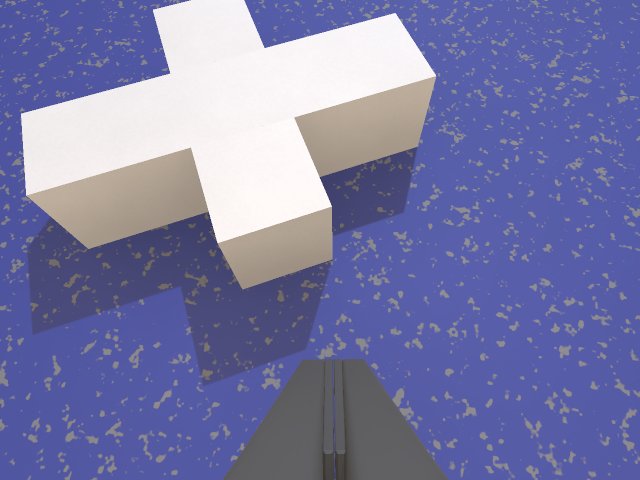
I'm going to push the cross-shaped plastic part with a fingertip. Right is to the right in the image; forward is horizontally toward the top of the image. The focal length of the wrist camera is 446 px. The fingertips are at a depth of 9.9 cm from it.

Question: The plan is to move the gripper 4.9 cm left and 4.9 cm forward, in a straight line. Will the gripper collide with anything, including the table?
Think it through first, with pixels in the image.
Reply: Path of the gripper's tip: [333, 389] to [150, 203]
Height above the table: 1.3 cm to 1.3 cm
After 3.3 cm, a finger hits the cross-shaped plastic part at [228, 264].
Answer: Yes

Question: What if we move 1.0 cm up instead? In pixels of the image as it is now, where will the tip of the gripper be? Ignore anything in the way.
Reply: [333, 382]

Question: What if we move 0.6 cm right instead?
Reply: [361, 389]
